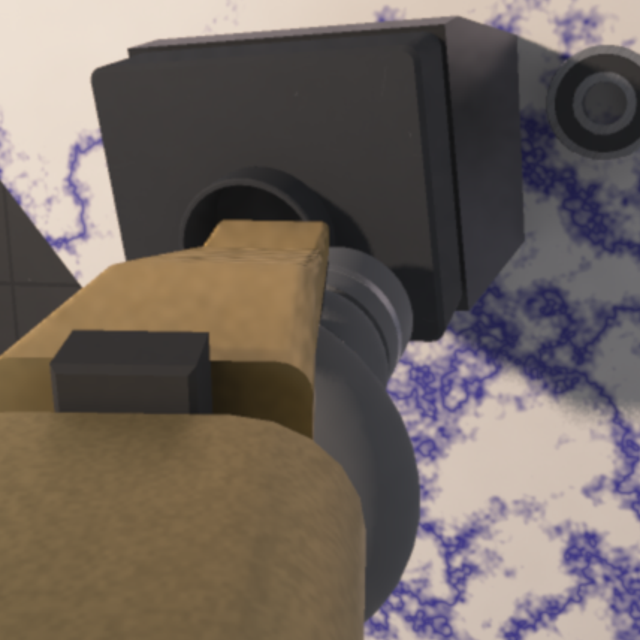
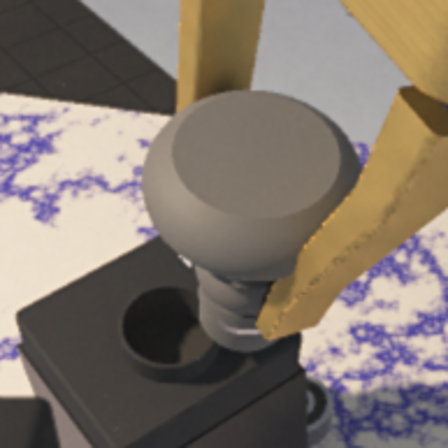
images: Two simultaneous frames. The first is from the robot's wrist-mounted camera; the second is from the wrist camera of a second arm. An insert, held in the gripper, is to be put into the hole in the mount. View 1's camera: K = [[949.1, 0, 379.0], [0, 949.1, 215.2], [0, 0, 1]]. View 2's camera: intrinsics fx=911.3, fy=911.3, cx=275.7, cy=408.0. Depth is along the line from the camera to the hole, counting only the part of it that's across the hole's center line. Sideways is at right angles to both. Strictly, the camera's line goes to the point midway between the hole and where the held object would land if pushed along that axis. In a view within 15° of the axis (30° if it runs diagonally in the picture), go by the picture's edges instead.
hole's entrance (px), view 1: (248, 253)
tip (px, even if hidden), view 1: (345, 311)
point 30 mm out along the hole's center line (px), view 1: (183, 311)
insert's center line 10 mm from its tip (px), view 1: (330, 331)
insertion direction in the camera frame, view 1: [0.26, -0.31, 0.91]
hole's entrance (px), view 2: (169, 324)
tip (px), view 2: (244, 315)
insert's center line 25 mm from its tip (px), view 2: (248, 266)
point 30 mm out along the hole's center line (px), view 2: (166, 266)
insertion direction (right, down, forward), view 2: [-0.07, 0.48, 0.88]
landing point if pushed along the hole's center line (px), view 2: (244, 319)
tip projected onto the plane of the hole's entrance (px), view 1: (349, 306)
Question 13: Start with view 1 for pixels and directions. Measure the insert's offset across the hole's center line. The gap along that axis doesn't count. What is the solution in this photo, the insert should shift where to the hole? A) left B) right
A
